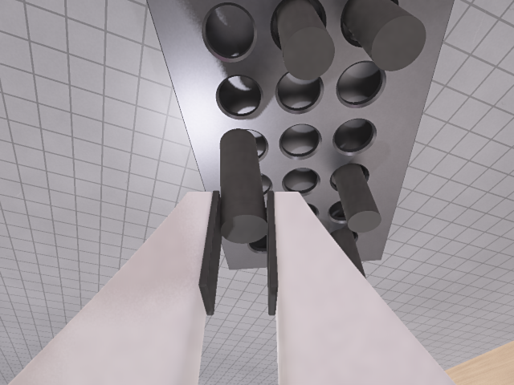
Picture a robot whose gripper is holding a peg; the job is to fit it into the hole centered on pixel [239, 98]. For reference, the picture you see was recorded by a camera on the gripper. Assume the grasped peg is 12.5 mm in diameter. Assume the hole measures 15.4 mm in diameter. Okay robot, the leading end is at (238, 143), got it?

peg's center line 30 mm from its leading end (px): (243, 209)
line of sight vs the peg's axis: 37.3°
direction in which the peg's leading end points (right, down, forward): [-0.09, -0.72, 0.68]
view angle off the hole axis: 25.8°
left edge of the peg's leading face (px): (219, 142)

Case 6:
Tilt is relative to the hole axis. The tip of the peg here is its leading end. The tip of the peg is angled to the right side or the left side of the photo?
It is angled to the left side.
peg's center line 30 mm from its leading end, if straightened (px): (233, 205)

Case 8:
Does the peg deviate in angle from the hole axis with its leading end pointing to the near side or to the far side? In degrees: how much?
near side, 3.1°

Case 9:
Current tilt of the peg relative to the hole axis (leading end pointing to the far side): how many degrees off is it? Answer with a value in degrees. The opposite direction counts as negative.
-3.1
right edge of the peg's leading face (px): (255, 144)
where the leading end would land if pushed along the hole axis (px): (239, 122)

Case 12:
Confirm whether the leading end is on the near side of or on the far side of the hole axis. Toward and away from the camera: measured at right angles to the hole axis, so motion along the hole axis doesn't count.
far side

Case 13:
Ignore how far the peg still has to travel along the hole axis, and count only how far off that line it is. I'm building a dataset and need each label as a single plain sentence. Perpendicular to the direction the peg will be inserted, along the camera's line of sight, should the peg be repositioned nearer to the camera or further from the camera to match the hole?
It should be repositioned nearer to the camera.
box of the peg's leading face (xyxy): [219, 128, 256, 157]
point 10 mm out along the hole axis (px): (238, 111)
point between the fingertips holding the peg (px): (244, 207)
